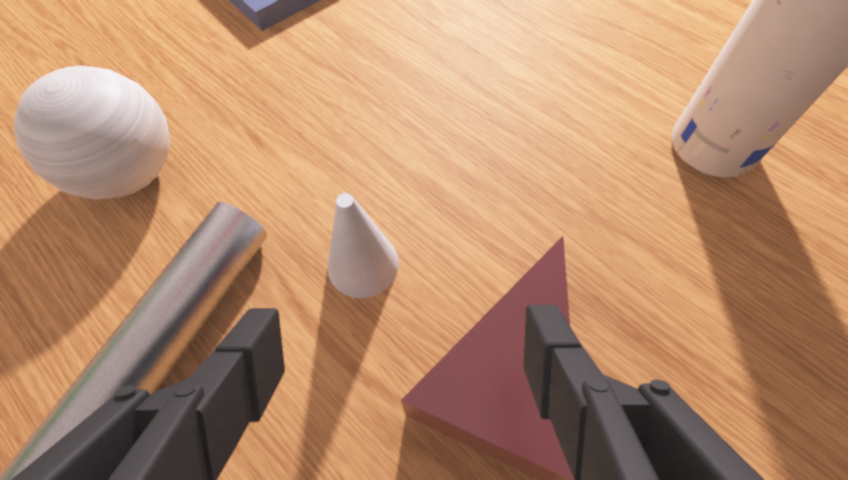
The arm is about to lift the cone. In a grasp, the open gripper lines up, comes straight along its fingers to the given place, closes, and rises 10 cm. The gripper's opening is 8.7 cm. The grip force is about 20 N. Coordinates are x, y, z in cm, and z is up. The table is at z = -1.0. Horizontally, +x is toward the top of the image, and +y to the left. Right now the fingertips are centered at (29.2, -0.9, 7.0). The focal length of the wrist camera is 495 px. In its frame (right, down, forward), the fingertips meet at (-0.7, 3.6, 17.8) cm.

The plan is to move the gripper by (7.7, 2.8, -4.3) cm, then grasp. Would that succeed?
Yes

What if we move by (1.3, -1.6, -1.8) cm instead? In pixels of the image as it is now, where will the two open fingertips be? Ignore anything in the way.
(338, 322) and (553, 319)

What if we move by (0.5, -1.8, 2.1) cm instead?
(323, 308) and (589, 304)

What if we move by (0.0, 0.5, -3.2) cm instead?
(290, 364) and (499, 361)

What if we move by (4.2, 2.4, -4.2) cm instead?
(267, 281) and (450, 279)

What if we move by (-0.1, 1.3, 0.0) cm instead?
(247, 342) and (488, 339)

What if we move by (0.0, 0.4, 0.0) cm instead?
(271, 341) and (513, 338)

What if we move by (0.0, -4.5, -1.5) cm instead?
(410, 352) and (636, 349)

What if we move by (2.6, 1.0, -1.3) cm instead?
(276, 290) and (489, 287)
